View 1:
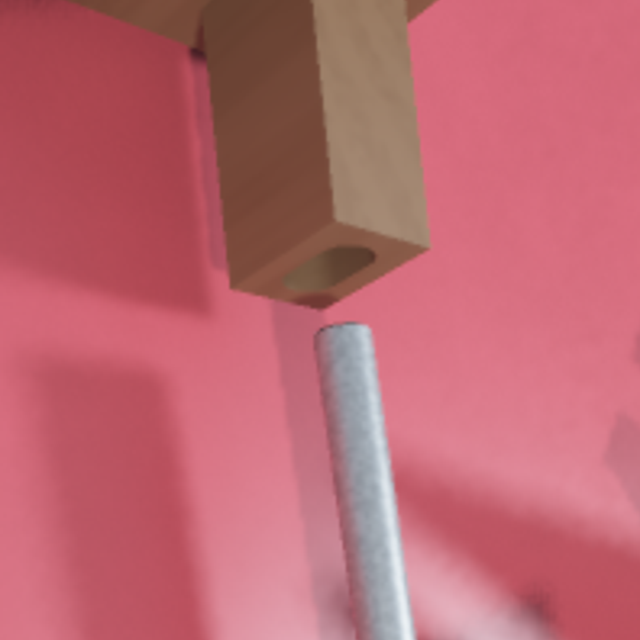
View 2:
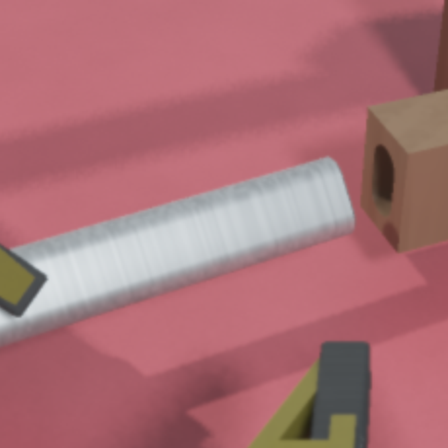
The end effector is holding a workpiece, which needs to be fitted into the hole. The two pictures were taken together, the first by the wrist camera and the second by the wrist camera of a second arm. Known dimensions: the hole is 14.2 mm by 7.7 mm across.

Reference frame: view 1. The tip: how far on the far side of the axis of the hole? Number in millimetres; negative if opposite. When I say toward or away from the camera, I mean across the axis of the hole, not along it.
0.7

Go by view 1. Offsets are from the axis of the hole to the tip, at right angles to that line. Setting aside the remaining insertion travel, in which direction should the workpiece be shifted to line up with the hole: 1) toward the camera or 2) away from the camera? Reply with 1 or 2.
1

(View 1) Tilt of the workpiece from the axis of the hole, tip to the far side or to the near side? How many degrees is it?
3° to the near side

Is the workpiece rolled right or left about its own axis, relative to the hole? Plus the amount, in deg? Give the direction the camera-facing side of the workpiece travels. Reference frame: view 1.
41° left

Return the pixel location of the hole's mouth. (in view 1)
(328, 269)

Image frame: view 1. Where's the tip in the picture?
(342, 338)

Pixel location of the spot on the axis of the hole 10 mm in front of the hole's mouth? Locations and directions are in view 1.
(336, 347)

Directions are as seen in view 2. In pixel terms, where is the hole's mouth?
(382, 181)

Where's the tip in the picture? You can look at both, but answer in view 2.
(341, 195)

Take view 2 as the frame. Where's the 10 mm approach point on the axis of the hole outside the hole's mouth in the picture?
(331, 193)

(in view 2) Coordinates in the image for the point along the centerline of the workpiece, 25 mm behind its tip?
(209, 235)

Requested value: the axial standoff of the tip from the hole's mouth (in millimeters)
8.7

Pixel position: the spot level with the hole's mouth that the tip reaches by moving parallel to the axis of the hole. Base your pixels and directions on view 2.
(385, 184)

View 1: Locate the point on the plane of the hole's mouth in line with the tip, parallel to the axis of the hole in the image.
(335, 271)

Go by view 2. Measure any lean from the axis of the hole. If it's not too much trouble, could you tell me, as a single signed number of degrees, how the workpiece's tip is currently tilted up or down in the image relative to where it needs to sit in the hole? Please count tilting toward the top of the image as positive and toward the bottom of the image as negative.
+3°

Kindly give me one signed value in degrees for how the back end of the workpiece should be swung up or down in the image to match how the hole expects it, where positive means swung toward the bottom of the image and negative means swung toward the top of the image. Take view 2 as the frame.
-3°

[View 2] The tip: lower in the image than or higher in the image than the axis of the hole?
Lower
